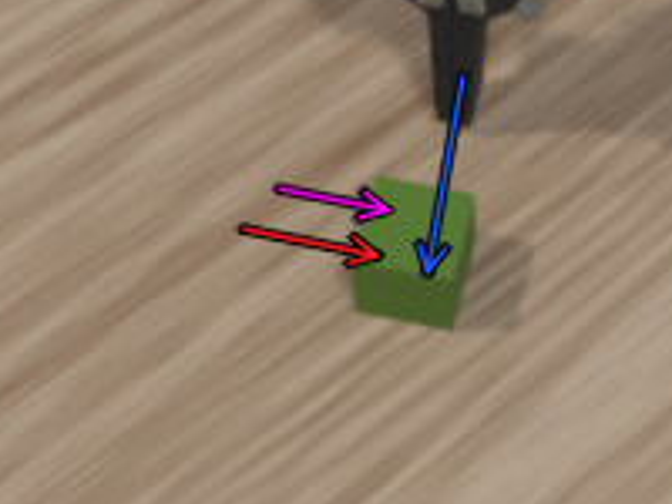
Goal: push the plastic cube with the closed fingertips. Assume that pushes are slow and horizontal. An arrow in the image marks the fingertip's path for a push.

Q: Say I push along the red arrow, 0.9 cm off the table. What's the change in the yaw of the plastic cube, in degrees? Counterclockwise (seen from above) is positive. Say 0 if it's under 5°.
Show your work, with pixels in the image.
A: The push goes from [242, 229] to [377, 255].
In the image, it goes mostly right.
The center of mass is at [414, 253]. Projected to the push's height, it's at [415, 263].
The push's line passes through the center of mass.
Pushing right, through the center of mass, slides it with almost no turn.
Answer: 0
